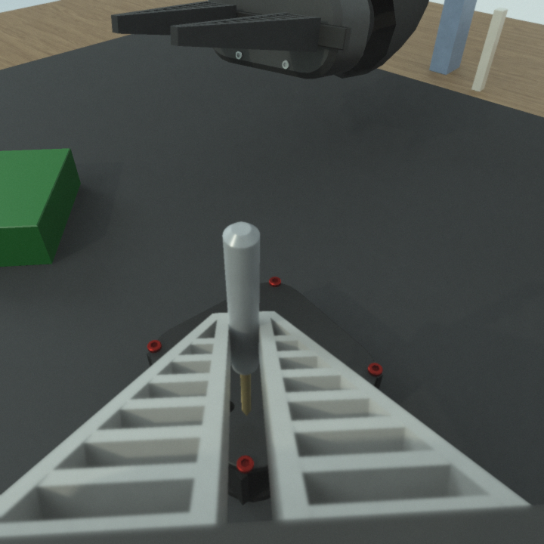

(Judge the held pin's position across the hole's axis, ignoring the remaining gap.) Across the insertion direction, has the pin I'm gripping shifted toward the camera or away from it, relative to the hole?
It has shifted toward the camera.

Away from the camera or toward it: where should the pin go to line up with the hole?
Away from it

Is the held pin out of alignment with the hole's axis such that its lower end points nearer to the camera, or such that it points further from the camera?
Further

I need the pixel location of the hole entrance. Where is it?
(227, 406)

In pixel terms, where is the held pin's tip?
(246, 415)

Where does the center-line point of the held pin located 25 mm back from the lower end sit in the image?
(245, 381)

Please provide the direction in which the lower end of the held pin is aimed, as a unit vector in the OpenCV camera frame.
[-0.02, 0.67, 0.75]

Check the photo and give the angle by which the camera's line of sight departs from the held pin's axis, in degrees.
25

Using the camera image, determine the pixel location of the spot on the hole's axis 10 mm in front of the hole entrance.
(226, 391)

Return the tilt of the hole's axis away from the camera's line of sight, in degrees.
33

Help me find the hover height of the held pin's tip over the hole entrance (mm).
3.4

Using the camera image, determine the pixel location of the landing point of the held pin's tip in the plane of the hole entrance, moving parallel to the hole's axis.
(246, 420)

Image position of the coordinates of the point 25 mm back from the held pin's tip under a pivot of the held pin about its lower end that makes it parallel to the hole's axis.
(244, 374)
